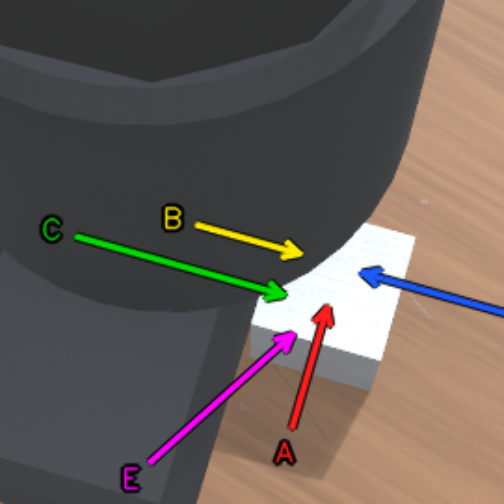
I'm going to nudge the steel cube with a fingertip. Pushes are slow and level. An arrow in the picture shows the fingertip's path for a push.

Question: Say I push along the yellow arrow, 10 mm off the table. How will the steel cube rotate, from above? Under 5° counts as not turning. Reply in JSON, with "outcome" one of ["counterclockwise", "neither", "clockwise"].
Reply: {"outcome": "clockwise"}
